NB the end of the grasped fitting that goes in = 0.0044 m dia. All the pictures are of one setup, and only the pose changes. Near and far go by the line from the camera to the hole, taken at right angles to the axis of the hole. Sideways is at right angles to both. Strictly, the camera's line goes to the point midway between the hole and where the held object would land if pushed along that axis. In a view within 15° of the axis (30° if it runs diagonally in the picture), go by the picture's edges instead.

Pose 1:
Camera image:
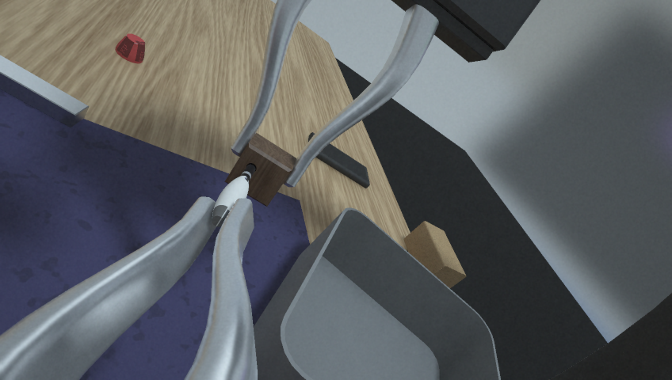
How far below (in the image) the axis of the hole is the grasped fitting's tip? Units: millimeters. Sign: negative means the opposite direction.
0
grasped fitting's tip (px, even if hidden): (251, 168)
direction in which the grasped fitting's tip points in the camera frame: [0.03, -0.43, 0.90]

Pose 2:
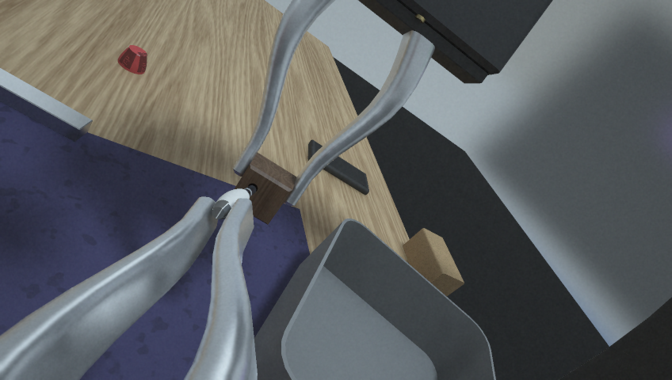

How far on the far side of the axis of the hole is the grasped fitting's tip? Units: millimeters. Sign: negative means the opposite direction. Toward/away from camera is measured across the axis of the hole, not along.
0
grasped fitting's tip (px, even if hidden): (252, 189)
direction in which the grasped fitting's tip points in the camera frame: [0.01, -0.16, 0.99]
